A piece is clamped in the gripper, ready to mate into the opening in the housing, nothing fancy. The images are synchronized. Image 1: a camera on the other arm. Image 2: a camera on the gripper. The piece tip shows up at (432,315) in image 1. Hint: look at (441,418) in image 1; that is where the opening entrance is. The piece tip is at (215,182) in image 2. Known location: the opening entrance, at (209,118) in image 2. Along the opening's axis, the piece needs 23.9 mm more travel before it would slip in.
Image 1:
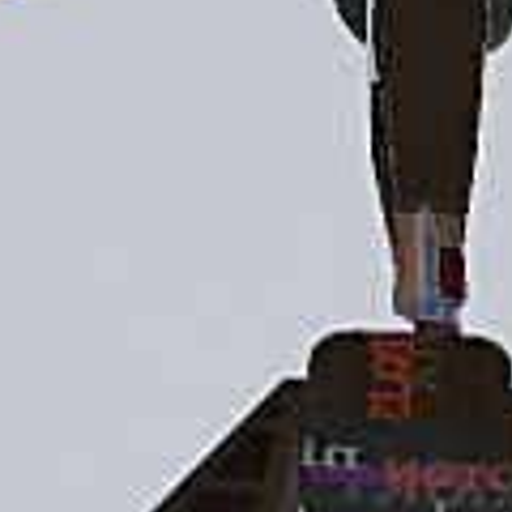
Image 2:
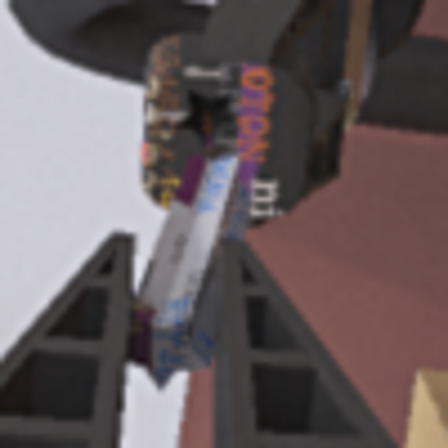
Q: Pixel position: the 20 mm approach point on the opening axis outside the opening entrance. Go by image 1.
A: (441,334)
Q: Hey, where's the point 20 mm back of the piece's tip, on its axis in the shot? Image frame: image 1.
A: (430,259)
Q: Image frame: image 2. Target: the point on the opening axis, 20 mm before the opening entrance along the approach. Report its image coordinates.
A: (211,164)
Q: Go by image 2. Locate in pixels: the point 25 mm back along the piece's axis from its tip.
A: (192,254)
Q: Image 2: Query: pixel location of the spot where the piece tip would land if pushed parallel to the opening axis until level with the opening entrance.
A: (213,126)
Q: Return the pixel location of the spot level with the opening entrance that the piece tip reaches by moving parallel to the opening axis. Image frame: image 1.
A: (431,414)
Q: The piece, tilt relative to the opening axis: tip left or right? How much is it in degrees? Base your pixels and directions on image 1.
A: 1° right
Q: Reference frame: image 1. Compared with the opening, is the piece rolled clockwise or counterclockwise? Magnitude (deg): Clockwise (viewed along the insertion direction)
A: 5° counterclockwise
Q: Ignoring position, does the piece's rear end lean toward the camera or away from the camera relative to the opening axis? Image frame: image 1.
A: Away
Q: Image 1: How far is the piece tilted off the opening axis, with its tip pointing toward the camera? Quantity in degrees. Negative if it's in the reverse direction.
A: +9
